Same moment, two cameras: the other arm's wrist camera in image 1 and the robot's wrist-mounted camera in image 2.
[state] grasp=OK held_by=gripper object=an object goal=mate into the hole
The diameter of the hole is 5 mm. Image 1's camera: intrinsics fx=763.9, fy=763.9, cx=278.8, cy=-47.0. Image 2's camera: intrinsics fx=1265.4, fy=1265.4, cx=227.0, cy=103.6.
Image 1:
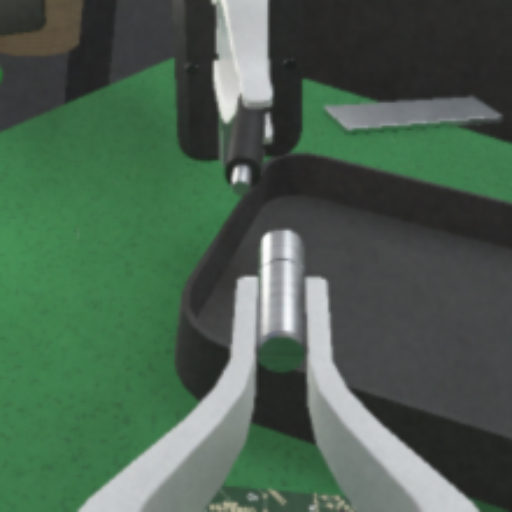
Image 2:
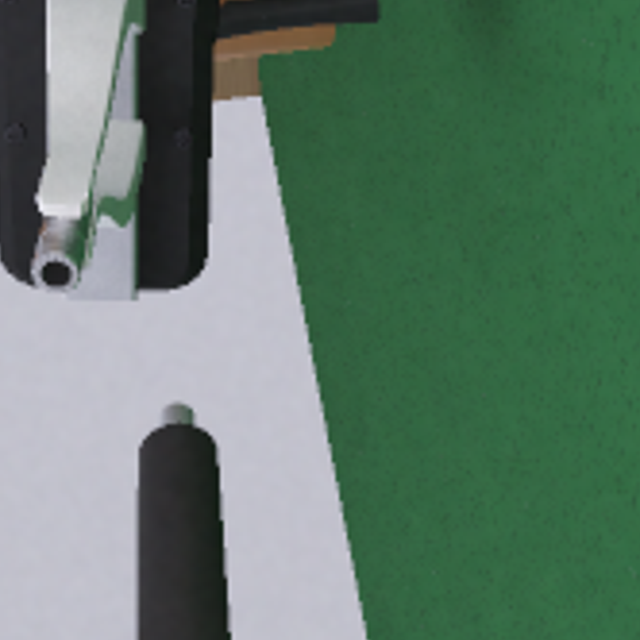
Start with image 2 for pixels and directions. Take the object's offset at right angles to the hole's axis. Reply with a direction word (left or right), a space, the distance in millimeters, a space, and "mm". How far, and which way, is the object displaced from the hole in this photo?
right 19 mm

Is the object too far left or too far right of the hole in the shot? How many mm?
Right, 19 mm

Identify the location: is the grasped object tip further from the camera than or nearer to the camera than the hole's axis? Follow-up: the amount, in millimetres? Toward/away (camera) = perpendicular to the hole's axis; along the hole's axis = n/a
Nearer, 13 mm

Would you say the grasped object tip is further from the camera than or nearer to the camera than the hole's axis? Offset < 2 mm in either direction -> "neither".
Nearer

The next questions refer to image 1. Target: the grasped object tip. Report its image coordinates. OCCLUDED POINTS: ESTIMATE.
(240, 187)

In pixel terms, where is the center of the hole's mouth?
(282, 247)

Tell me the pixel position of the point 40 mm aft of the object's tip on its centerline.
(251, 113)

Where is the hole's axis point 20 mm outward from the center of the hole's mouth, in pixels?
(282, 181)

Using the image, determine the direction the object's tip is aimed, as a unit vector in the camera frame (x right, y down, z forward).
[-0.03, 0.26, -0.97]

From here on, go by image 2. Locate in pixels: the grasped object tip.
(177, 416)

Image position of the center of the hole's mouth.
(56, 274)

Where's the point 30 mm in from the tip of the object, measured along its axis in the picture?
(182, 611)

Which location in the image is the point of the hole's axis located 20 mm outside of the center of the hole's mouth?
(40, 348)

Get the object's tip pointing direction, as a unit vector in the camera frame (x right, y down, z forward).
[-0.05, -0.44, 0.89]

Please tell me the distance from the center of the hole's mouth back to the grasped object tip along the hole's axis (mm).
48 mm

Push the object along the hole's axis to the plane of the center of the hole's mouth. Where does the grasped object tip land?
(185, 221)

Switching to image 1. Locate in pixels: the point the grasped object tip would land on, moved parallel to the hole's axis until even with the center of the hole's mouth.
(226, 338)

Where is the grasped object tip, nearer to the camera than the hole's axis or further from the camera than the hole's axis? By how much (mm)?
Further, 21 mm

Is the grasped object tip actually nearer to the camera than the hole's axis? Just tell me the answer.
No
